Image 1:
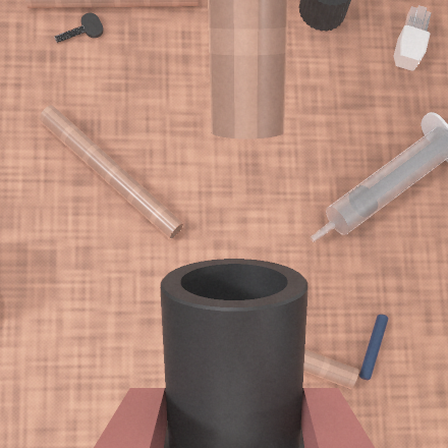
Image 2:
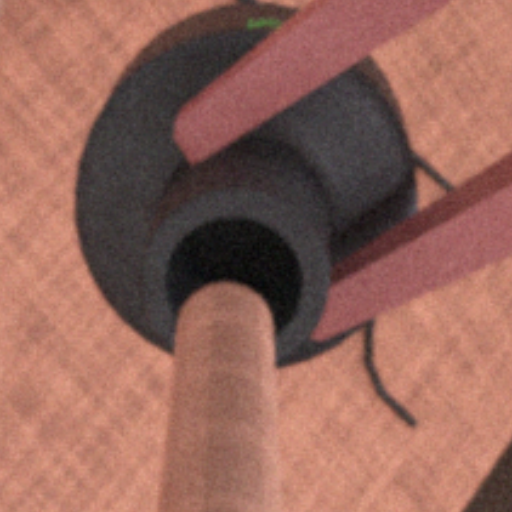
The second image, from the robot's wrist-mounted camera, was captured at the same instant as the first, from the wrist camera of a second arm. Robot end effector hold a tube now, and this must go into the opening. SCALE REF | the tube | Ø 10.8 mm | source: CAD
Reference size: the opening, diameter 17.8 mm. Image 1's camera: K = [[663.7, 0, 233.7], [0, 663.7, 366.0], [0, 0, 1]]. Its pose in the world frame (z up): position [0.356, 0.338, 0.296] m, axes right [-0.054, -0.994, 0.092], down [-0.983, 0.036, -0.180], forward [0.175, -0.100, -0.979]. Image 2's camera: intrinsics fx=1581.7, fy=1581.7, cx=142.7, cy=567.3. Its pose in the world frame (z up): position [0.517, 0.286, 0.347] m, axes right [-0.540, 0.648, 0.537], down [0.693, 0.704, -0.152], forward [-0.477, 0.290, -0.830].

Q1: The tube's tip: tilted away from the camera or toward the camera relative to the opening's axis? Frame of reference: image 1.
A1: Away

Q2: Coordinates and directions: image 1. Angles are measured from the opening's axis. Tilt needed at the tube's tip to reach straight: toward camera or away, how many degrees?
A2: Toward, 2°

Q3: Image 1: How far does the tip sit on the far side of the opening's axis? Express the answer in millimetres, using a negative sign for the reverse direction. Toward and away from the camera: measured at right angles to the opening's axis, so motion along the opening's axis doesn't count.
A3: -1.4

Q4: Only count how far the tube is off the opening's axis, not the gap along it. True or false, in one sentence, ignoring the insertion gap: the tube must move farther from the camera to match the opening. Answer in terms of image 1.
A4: True, it must move farther from the camera.
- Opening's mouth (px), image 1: (234, 280)
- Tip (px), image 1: (247, 131)
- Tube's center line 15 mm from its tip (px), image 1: (247, 16)
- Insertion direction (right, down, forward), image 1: [0.00, 0.89, 0.46]
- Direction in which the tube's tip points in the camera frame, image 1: [0.01, 0.87, 0.49]
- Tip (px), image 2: (225, 329)
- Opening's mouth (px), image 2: (233, 285)
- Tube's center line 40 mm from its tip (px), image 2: (220, 468)
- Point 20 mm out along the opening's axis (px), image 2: (225, 338)
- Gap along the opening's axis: 23.6 mm
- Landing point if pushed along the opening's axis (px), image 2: (234, 266)
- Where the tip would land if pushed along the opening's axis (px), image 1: (246, 283)
